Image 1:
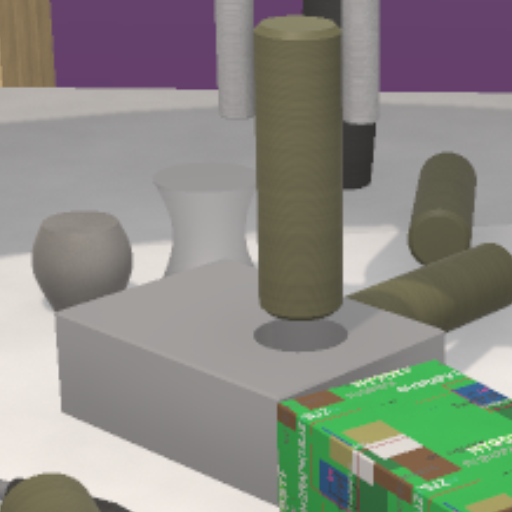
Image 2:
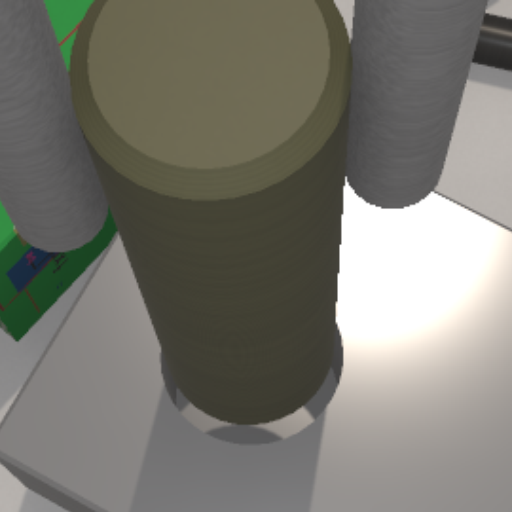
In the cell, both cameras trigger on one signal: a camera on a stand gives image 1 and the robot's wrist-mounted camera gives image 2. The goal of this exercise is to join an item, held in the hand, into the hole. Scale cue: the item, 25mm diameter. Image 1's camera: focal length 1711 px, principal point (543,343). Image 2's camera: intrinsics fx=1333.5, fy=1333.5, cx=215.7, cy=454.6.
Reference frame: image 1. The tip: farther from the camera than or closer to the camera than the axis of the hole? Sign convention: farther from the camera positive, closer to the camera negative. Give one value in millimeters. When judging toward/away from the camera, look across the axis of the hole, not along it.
0.9

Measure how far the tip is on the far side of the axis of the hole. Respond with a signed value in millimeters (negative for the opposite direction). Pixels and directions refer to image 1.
0.9

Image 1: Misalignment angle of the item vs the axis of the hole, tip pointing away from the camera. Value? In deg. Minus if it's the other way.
0

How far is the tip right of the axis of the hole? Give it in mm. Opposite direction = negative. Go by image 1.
0.2
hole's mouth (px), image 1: (300,334)
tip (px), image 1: (301,308)
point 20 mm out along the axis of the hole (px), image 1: (299,271)
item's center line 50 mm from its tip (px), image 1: (299,146)
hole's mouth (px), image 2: (251,355)
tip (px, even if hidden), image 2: (250,346)
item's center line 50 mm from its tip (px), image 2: (231,215)
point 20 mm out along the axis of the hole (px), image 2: (246,315)
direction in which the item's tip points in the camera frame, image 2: [0.07, 0.21, 0.97]
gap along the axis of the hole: 8.0 mm
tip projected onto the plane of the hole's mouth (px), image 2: (251,361)
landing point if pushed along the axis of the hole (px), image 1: (301,333)

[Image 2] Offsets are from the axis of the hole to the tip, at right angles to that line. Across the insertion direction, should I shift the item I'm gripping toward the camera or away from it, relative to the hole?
I should shift it away from the camera.

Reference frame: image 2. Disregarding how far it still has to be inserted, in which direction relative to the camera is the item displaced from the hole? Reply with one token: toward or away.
toward
